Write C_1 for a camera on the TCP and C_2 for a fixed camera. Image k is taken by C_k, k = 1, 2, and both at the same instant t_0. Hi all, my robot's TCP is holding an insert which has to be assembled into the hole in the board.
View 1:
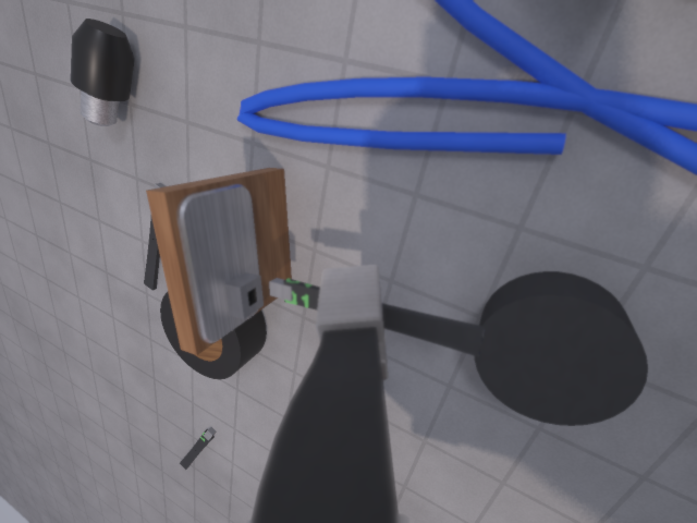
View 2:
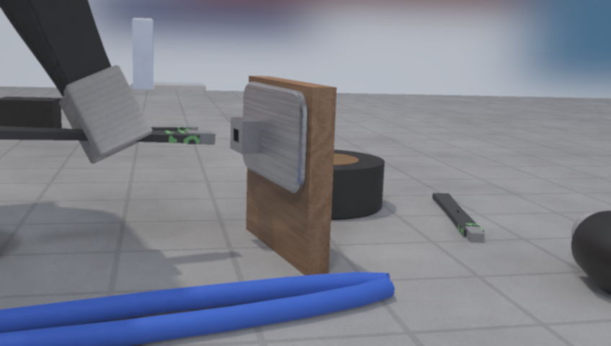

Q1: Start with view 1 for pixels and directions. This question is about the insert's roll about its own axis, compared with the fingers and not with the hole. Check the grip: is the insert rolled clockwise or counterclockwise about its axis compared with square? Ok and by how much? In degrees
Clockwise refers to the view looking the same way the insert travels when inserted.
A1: clockwise, 19°
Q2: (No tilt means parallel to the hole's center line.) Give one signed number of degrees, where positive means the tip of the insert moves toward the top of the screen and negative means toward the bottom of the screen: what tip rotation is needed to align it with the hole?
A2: -2
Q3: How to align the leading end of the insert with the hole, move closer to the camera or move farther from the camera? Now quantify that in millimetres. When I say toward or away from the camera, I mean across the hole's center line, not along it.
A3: farther, 3.4 mm
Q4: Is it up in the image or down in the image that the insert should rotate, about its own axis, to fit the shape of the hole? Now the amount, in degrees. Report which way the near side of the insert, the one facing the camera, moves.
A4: down, 3°
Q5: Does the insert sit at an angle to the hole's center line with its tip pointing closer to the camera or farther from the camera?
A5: farther
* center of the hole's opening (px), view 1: (252, 297)
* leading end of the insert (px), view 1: (273, 286)
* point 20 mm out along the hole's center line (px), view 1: (305, 310)
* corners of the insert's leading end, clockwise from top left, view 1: (269, 281), (276, 277), (277, 291), (270, 295)
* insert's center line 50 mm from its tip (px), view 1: (434, 329)
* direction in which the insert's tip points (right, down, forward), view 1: [-0.89, -0.18, 0.42]
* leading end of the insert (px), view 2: (213, 137)
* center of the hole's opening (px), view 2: (236, 135)
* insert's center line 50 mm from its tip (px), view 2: (26, 133)
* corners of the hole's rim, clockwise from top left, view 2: (233, 127), (239, 130), (238, 143), (233, 140)
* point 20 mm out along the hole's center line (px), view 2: (170, 137)
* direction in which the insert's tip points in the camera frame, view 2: [0.91, 0.00, 0.42]
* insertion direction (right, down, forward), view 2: [0.91, -0.05, 0.41]
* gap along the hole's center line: 8.9 mm
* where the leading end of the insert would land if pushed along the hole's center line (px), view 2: (242, 137)
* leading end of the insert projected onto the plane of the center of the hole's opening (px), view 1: (249, 281)
